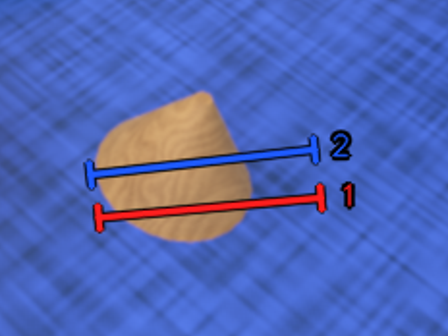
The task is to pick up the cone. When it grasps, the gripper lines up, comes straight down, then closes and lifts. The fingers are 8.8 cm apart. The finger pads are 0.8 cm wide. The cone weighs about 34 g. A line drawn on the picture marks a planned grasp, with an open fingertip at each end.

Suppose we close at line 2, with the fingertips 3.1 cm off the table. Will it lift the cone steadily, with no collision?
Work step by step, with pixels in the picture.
Open fingertips: [90, 174] and [314, 149]
Way in: clear.
The fingers overlap it by 0.3 cm from their tips.
They meet a corner or a slope.
That's too steep for friction to hold.
Answer: No
